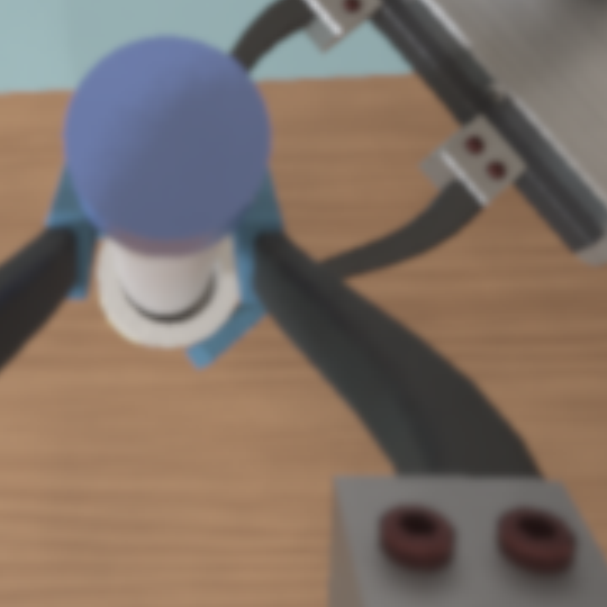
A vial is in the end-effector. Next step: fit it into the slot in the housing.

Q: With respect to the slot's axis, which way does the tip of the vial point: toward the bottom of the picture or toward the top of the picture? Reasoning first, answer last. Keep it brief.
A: Tip at [164, 266]
50 mm back along its center line: [165, 229]
If it were straight, that would be at [179, 247]
The difference has a component of 17.8 px toward the top of the picture
At about 6.2 px/mm, that's 17.8 / 6.2 = 2.9 mm
Its back end leans asin(2.9 / 50) = 3° that way, so its tip points toward the bottom of the picture
=> down
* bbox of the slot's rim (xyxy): [119, 219, 221, 324]
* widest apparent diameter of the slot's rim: 105 px
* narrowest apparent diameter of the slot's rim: 101 px
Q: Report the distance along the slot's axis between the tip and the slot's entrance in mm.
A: Unclear from nearly end-on: roughly 0 to 17 mm. A side view would settle it.
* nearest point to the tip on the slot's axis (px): [172, 268]
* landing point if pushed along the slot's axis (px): [162, 269]
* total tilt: 4°
